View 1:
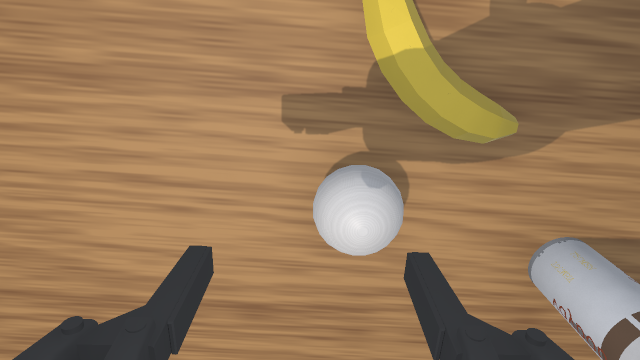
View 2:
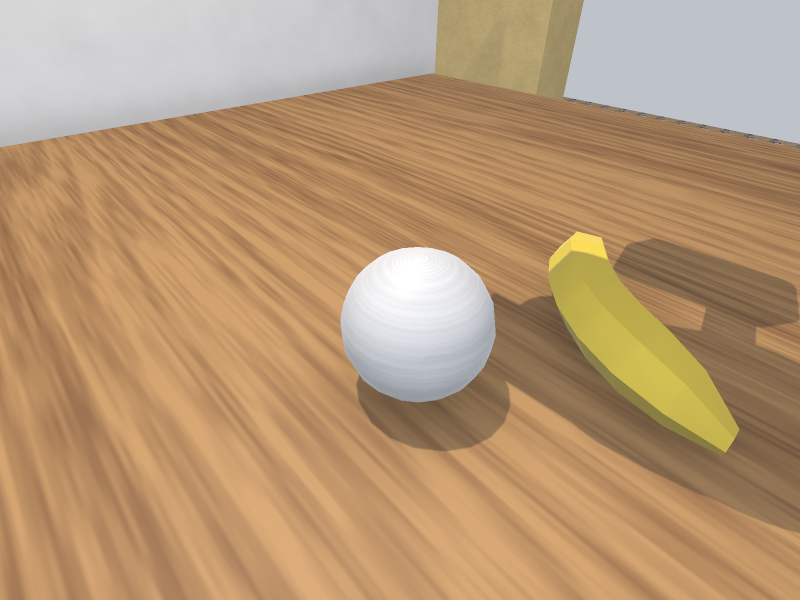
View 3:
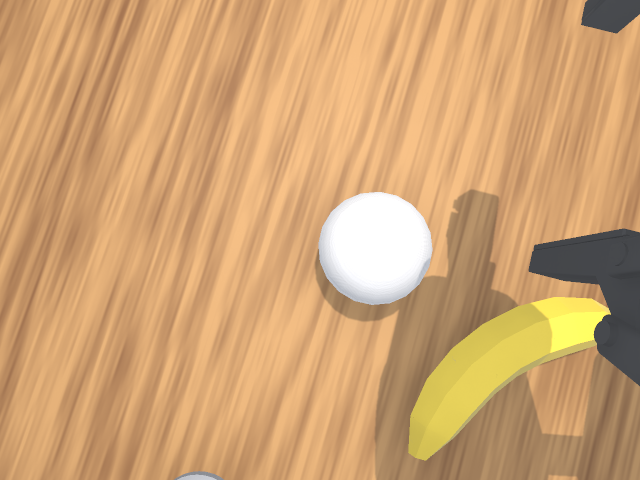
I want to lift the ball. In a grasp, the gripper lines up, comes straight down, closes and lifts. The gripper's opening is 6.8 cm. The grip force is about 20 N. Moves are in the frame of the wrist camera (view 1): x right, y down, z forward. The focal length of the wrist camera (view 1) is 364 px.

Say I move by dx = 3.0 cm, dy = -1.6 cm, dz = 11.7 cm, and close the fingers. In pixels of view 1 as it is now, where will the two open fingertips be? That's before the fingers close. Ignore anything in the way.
(308, 197) and (408, 200)

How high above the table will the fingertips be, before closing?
3.8 cm

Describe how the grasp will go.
It's held firmly, and lifts cleanly.

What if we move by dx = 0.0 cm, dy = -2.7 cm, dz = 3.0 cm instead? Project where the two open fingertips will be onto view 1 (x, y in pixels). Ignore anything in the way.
(233, 182) and (389, 187)

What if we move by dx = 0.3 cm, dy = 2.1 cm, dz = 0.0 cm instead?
(221, 320) and (413, 325)

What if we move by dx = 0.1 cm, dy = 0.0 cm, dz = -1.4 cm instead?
(204, 269) and (419, 275)

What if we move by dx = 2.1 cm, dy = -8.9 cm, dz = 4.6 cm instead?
(284, 52) and (425, 58)
